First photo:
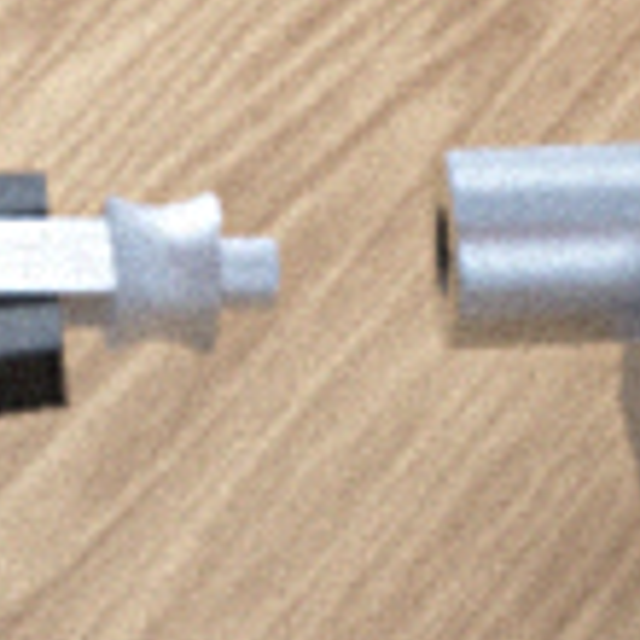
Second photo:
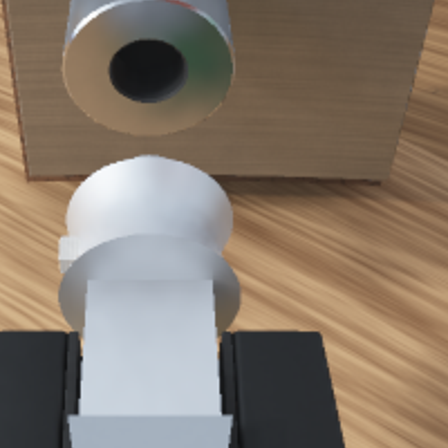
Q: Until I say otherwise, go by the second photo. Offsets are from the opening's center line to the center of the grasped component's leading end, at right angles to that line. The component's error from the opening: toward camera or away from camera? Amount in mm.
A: Away from camera, 2.6 mm.
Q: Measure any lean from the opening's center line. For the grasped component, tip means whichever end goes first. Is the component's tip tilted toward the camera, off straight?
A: No.
